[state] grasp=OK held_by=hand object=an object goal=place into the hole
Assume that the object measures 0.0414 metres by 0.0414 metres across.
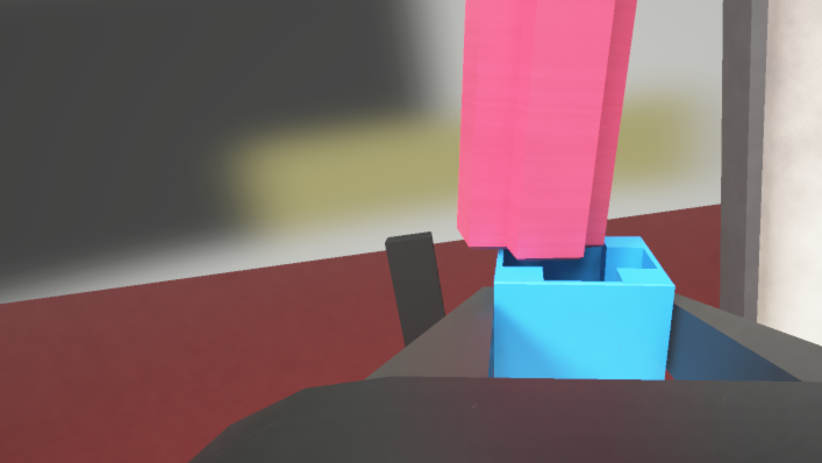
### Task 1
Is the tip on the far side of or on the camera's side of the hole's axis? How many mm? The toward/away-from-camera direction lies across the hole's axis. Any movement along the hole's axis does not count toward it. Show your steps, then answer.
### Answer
Tip at (528, 239), hole at (576, 256)
Gap along the axis ≈ 1.5 mm
Pushed straight in, it lands at (528, 244)
Its miss has a component of 10.7 px away from the camera
Scale that way ≈ 0.96 px/mm
Offset = 10.7 / 0.96 = 11.1 mm
So: Far side, 11.1 mm
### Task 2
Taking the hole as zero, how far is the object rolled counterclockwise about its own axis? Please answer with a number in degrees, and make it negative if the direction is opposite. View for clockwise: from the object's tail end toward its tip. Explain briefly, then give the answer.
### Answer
Across its tip, its midline runs from (466, 240) to (587, 239)
Matched to the hole, that would run from (465, 235) to (591, 244)
So it's rolled about 16° counterclockwise
So: 16
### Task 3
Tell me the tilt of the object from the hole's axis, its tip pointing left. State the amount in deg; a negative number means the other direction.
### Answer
4
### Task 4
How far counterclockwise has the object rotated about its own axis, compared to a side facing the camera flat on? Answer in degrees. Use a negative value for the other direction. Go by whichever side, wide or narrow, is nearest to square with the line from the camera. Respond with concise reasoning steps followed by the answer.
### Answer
Across its tip, its midline runs from (466, 240) to (587, 239)
Square to the camera, that would run from (465, 234) to (591, 245)
So it's rolled about 18° counterclockwise
So: 18
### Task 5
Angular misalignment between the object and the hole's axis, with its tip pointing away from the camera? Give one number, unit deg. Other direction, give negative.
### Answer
1
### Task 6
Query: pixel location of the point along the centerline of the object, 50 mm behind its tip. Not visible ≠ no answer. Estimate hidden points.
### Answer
(543, 66)
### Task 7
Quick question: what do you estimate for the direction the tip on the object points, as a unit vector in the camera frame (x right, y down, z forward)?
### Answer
[-0.06, 0.92, 0.38]
